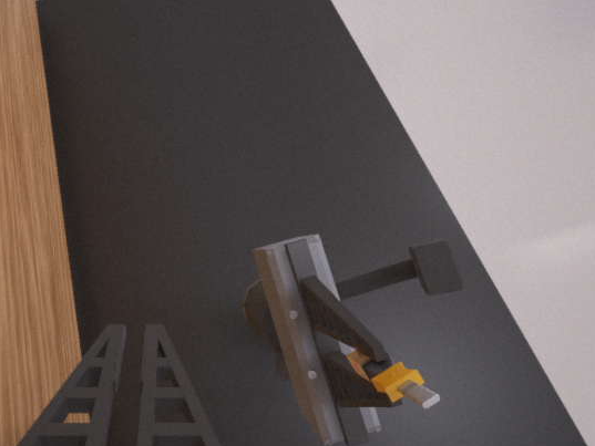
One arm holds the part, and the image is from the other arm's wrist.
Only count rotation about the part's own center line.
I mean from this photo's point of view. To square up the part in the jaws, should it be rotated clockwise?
yes
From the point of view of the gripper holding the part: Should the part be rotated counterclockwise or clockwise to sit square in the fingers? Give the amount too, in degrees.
counterclockwise, 15 deg
